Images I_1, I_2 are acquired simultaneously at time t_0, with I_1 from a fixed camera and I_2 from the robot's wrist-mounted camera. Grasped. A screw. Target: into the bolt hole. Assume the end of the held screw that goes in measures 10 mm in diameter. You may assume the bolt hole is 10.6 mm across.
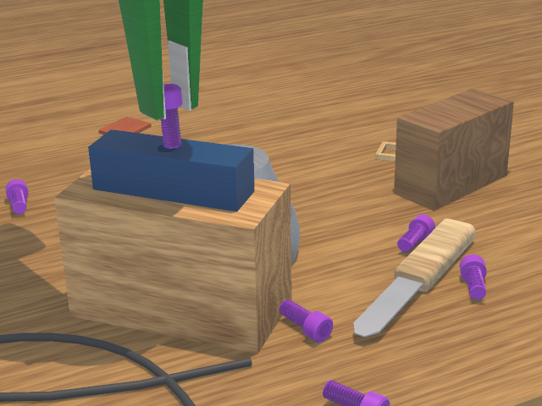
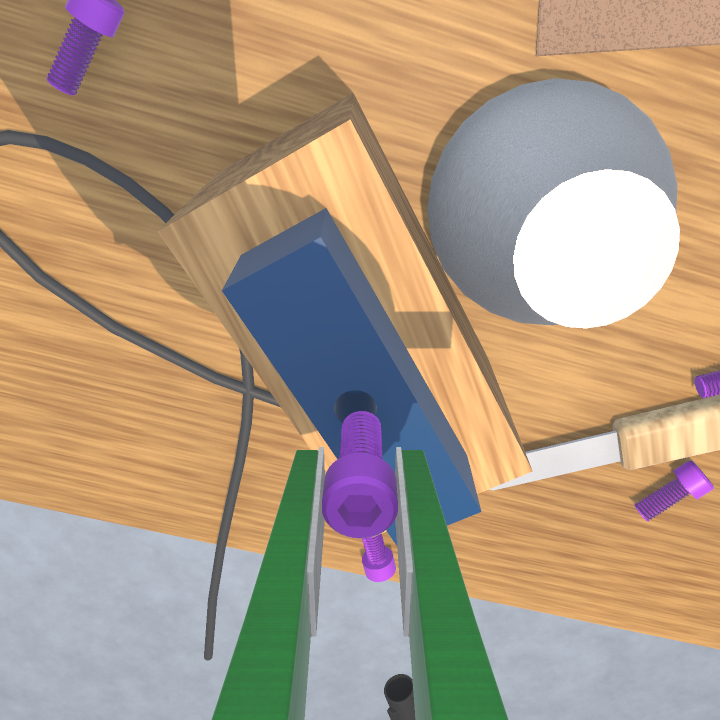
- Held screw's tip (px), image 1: (172, 145)
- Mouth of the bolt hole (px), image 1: (166, 148)
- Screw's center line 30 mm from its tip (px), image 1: (166, 92)
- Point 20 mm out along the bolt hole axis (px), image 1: (163, 113)
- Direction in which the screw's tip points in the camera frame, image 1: [0.06, 0.90, 0.43]
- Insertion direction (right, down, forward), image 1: [0.02, 0.89, 0.45]
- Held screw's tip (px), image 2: (361, 427)
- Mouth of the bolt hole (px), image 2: (355, 408)
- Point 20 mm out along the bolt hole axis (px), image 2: (354, 456)
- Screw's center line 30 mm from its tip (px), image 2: (359, 502)
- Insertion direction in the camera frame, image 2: [0.00, -0.46, 0.89]
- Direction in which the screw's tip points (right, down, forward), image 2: [0.01, -0.42, 0.91]
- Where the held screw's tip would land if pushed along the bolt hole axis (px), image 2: (361, 422)
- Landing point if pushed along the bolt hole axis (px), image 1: (172, 149)
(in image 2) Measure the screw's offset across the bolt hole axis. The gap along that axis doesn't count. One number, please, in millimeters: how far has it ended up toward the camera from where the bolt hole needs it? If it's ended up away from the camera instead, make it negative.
-4 mm
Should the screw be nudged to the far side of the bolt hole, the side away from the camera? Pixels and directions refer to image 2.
No
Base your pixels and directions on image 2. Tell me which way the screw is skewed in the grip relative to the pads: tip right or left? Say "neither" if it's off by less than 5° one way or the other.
neither
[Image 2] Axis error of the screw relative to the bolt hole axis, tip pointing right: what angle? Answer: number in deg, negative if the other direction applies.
0.9
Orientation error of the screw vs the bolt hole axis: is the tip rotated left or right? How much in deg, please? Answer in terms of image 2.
Right, 0.9°
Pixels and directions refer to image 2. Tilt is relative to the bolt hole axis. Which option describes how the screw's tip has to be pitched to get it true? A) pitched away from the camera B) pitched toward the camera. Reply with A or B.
B
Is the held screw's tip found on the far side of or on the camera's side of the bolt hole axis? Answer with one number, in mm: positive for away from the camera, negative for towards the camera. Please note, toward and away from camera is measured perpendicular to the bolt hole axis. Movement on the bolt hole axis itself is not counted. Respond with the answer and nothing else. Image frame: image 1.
-2
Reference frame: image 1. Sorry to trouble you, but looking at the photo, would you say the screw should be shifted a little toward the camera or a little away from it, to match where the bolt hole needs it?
away
